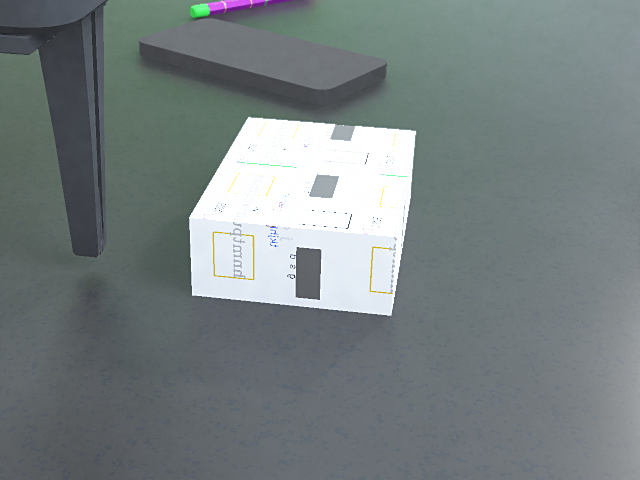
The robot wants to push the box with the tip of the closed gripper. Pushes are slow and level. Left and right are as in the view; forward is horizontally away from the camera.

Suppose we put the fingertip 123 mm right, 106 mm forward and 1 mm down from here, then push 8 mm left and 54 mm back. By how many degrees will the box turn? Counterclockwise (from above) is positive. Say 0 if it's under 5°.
-7
